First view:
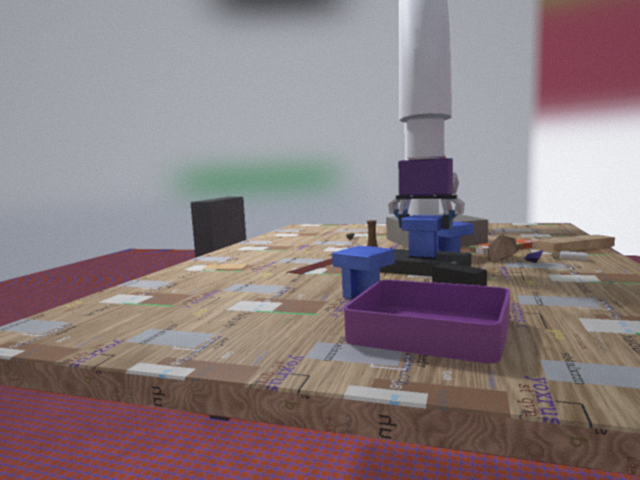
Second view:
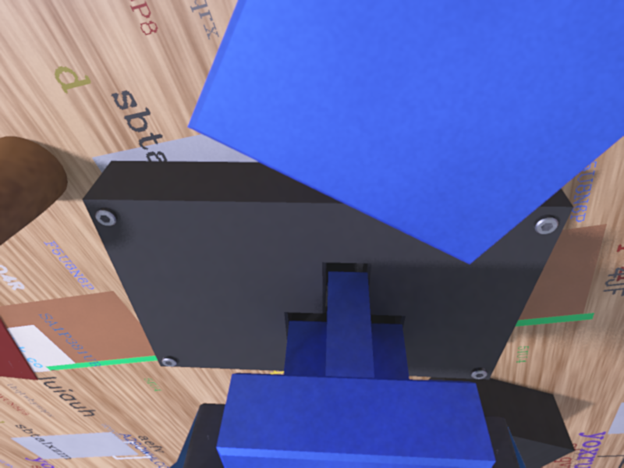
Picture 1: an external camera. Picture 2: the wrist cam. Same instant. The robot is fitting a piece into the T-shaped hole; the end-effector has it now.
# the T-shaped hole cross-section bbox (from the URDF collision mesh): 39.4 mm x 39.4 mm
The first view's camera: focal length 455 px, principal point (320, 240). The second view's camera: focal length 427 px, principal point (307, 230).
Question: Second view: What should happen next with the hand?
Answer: It's lined up and straight, so slide it straight in.
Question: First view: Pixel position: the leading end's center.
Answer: (425, 254)
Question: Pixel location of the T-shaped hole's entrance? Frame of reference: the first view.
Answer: (425, 255)
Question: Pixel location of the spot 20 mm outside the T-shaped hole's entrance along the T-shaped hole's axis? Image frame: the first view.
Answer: (424, 242)
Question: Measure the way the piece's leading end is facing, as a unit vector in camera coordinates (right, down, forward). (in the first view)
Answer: [0.04, 0.99, 0.15]
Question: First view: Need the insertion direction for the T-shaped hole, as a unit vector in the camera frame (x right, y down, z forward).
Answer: [0.05, 0.99, 0.15]
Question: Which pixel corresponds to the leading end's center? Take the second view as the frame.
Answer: (345, 309)
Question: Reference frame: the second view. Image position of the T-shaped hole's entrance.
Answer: (344, 306)
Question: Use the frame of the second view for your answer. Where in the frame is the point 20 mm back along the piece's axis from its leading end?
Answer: (346, 363)
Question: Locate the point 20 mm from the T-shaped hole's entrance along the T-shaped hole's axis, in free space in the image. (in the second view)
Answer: (345, 358)
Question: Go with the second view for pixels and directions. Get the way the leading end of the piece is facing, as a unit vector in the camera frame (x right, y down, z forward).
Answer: [0.06, -0.66, 0.75]
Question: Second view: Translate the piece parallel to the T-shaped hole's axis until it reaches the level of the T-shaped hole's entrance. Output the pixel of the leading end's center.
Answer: (345, 305)
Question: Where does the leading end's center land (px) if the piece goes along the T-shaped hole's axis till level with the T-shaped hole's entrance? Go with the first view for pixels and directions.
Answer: (425, 255)
